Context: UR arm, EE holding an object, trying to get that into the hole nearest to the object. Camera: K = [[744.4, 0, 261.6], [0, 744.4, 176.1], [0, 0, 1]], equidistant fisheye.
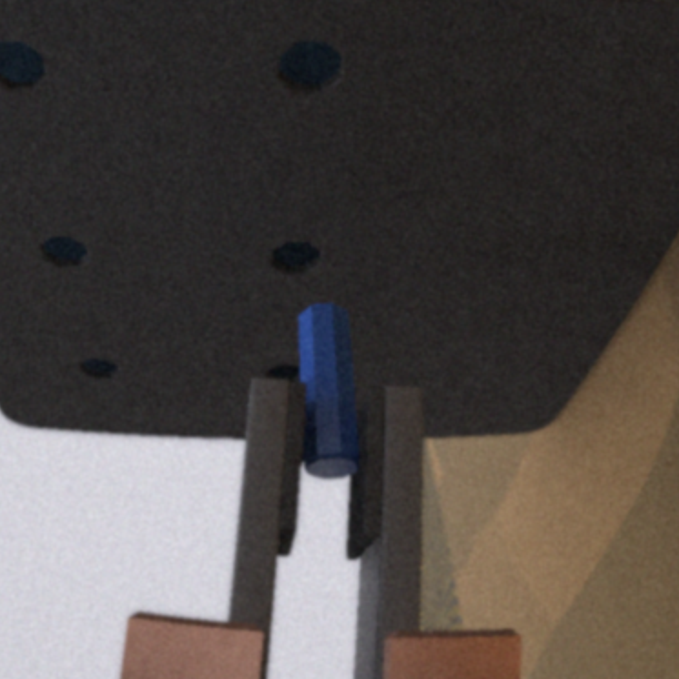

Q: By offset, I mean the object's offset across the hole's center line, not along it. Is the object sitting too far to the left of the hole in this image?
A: No
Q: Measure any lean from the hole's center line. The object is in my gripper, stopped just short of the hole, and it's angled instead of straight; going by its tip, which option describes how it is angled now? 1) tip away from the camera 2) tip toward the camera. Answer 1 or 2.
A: 1
